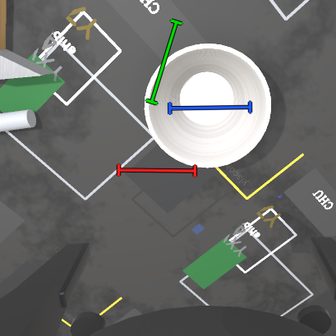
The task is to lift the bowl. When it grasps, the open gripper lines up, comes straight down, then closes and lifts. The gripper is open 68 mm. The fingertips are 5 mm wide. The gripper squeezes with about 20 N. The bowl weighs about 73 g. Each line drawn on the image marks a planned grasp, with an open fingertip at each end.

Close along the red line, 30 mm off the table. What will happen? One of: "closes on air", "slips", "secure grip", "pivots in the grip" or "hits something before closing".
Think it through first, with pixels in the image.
Open fingertips: [118, 170] and [194, 170]
Way in: clear.
Between the pads: nothing. They close 9 mm to the side of it.
Answer: closes on air
